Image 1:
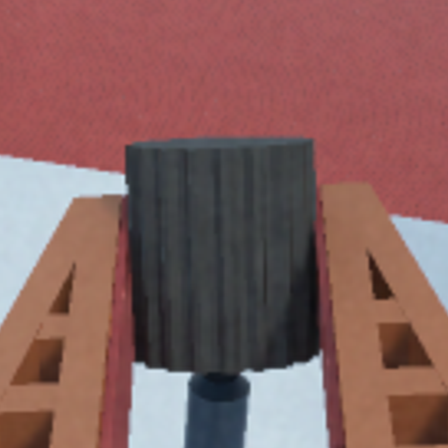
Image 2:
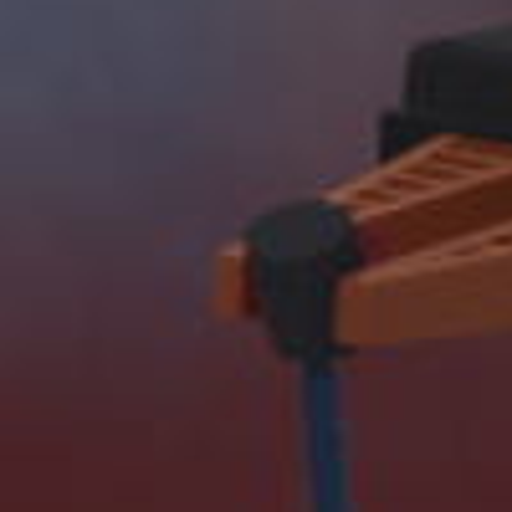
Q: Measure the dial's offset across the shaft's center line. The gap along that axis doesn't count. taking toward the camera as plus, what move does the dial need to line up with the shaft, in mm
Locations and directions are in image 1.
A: -3.1 mm
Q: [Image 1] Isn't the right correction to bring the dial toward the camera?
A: No
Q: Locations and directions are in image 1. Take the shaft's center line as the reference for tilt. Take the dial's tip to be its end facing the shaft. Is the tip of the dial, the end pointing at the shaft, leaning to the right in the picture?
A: Yes
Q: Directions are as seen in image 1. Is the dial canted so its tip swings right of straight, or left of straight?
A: Right
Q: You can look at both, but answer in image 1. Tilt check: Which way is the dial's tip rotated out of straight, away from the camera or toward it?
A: The tip is rotated 23° toward the camera.
